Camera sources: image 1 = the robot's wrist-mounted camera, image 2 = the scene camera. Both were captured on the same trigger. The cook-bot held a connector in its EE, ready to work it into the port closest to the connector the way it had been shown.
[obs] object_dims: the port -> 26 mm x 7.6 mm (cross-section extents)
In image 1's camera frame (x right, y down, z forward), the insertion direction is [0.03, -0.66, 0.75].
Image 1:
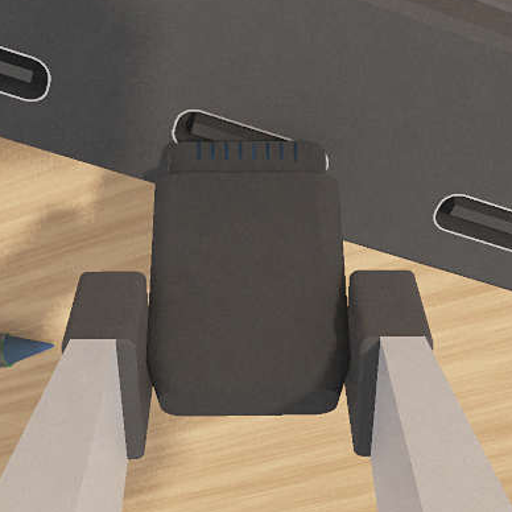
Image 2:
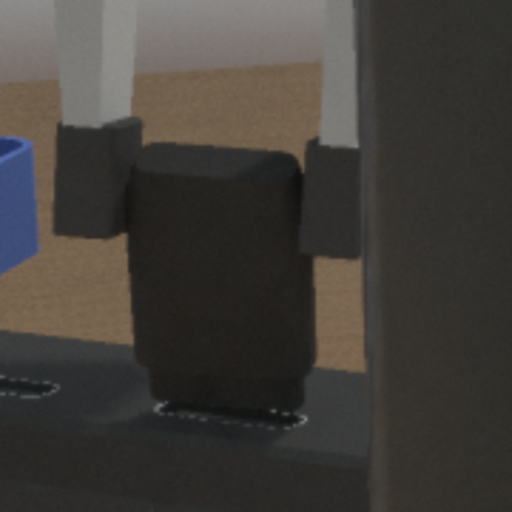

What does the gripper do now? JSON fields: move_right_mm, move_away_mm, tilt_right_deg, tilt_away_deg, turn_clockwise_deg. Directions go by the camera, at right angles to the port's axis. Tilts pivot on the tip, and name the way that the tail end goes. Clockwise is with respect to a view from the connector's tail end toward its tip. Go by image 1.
{"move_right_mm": 0.5, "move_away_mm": 0.8, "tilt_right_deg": -5, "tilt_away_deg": -18, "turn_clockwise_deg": 18}
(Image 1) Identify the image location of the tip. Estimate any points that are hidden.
(247, 154)
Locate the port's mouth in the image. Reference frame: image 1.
(251, 148)
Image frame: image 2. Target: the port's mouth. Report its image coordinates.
(230, 414)
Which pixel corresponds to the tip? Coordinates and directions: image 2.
(227, 395)
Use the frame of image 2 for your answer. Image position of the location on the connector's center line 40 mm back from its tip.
(217, 185)
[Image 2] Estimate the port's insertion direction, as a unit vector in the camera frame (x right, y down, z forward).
[0.02, 0.94, 0.33]
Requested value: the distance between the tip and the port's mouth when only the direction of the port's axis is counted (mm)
3.0 mm
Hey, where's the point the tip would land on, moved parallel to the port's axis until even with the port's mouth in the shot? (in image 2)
(228, 412)
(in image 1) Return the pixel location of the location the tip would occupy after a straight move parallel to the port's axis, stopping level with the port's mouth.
(248, 144)
